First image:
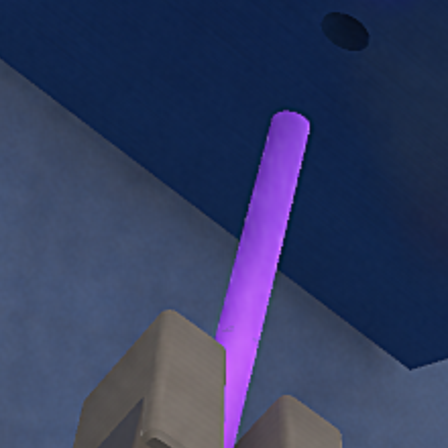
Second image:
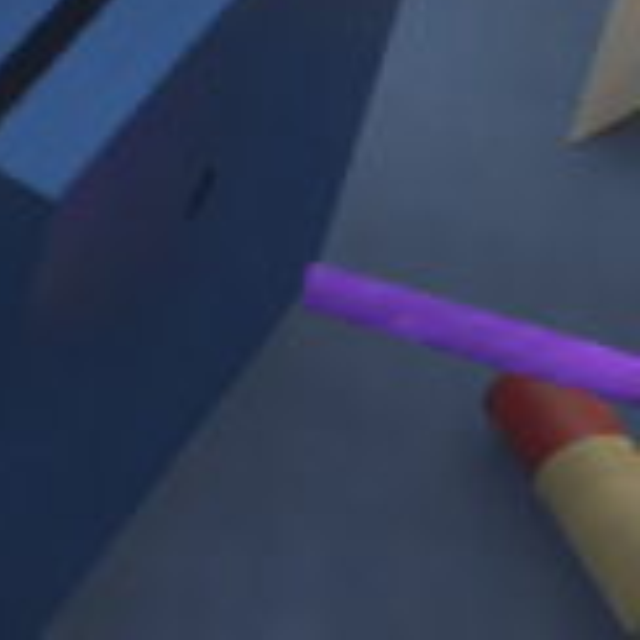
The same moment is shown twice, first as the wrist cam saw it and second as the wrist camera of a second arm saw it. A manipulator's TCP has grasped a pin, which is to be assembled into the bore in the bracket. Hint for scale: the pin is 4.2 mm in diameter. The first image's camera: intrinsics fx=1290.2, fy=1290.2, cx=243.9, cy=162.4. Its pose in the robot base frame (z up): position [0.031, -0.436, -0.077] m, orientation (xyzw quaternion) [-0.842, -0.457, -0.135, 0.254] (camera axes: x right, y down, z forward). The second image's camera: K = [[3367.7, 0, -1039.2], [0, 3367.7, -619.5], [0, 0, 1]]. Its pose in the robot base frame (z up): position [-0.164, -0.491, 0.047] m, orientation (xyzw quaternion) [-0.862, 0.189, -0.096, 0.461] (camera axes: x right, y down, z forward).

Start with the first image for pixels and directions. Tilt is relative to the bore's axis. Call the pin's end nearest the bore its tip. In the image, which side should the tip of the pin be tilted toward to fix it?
Right
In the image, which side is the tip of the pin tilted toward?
Left
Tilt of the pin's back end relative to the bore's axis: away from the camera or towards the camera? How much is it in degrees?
towards, 5 degrees
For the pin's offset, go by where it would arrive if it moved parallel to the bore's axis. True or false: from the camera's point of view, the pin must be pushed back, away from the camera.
False
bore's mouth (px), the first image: (345, 32)
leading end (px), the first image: (290, 123)
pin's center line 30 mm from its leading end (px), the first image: (229, 368)
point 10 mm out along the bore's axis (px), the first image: (307, 97)
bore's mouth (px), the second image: (199, 195)
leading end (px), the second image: (307, 286)
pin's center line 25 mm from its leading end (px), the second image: (611, 375)
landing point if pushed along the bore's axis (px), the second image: (195, 224)
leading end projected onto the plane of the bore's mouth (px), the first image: (330, 54)
